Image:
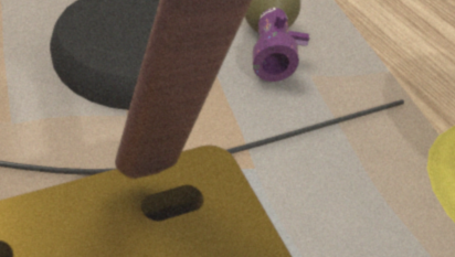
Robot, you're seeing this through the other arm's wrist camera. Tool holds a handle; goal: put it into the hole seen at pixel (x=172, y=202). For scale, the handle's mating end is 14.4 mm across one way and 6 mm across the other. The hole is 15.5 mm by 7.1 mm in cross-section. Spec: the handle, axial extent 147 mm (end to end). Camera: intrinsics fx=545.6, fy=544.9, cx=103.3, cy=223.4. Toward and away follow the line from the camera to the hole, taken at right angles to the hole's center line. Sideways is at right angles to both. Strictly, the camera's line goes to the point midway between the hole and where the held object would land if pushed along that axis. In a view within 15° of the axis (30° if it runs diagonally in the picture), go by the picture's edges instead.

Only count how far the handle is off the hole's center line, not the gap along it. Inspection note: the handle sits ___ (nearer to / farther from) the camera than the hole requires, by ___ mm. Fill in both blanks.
Farther from, 1 mm
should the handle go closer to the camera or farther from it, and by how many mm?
closer to the camera, 1 mm
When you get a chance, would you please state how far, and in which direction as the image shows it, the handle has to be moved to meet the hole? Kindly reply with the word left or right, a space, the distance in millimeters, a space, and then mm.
right 9 mm
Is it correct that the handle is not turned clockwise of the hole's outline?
No
